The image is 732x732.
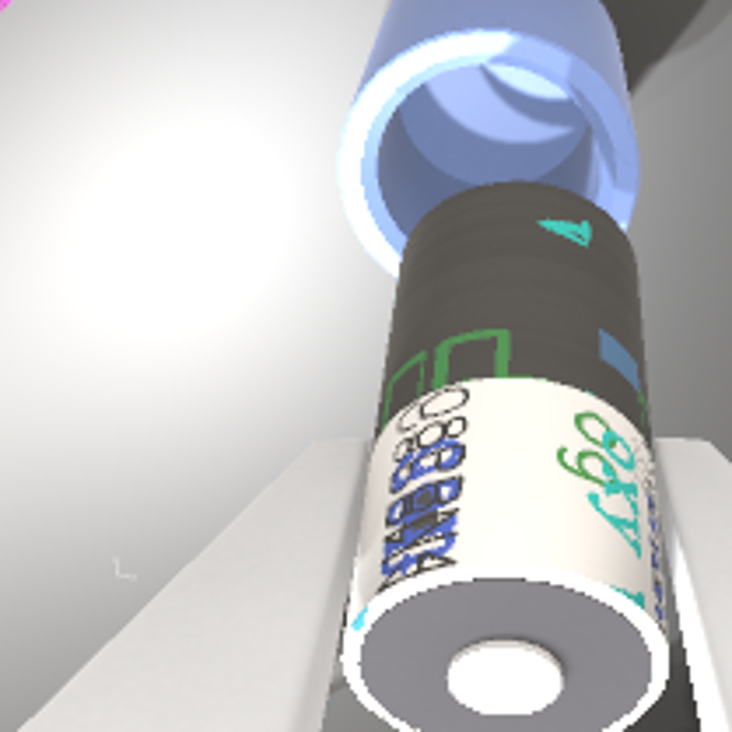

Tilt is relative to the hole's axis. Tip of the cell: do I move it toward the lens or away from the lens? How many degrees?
Away from the lens, 10.7°
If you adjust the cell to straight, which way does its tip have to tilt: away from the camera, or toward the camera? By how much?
Away from the camera, 10.7 degrees
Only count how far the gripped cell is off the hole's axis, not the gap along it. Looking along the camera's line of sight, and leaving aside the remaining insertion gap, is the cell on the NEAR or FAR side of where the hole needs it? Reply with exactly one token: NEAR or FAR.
FAR
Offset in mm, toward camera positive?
-3.3 mm
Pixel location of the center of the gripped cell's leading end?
(518,277)
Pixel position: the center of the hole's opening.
(488,178)
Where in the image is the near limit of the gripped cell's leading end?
(525,179)
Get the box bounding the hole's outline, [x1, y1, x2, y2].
[375, 69, 601, 278]
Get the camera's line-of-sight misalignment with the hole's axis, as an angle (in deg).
23.6
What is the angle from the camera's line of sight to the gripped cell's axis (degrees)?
38.6
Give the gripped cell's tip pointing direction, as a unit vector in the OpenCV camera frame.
[0.02, -0.66, 0.75]
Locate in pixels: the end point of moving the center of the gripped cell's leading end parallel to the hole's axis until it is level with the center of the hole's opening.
(520,205)
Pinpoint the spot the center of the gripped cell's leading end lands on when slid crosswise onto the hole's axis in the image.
(482,248)
